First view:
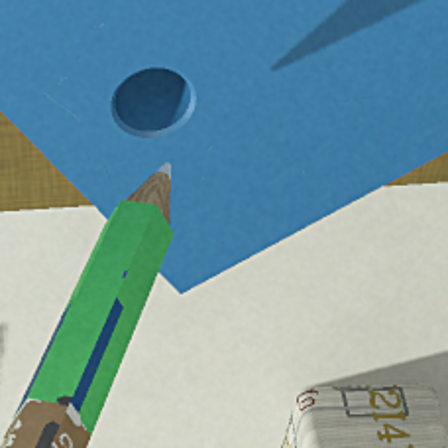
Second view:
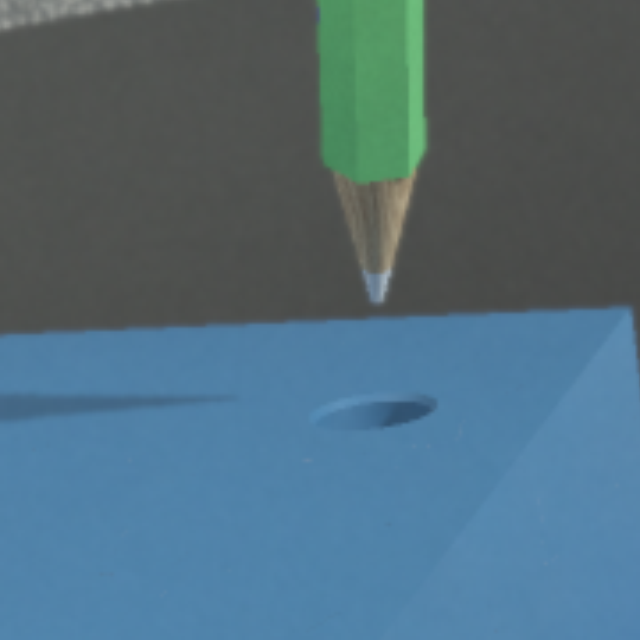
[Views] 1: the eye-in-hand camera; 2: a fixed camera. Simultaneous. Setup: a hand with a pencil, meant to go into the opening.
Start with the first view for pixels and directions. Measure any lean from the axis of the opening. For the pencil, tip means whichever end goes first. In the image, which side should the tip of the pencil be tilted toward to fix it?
Left

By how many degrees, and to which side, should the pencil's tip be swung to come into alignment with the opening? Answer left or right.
18.6 degrees, left

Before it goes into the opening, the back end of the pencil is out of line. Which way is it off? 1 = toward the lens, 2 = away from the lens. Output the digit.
1

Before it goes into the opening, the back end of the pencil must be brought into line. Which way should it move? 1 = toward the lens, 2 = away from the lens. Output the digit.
2

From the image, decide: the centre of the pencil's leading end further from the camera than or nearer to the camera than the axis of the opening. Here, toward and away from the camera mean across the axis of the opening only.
further

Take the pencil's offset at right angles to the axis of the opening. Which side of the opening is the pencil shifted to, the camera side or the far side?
The far side, 3 mm.
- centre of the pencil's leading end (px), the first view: (167, 165)
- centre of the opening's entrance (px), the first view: (153, 103)
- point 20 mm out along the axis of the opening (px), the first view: (168, 199)
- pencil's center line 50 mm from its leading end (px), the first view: (66, 394)
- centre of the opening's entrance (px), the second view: (373, 410)
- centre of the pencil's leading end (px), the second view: (377, 300)
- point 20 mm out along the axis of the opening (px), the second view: (346, 204)
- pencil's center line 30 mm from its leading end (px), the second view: (370, 23)
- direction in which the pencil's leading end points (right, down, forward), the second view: [0.04, 0.92, 0.40]
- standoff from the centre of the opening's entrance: 10 mm
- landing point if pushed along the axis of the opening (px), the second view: (390, 401)
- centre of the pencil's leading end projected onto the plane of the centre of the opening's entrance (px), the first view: (160, 119)
